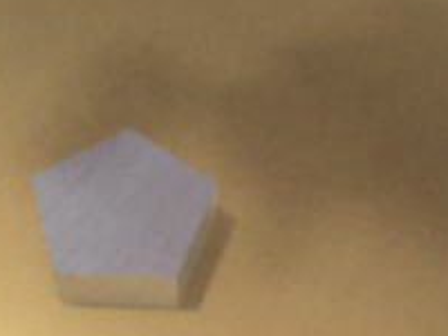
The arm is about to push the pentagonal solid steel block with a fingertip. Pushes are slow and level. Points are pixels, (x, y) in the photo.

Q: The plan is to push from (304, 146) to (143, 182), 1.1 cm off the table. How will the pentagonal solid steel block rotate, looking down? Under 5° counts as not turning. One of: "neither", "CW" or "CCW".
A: CCW
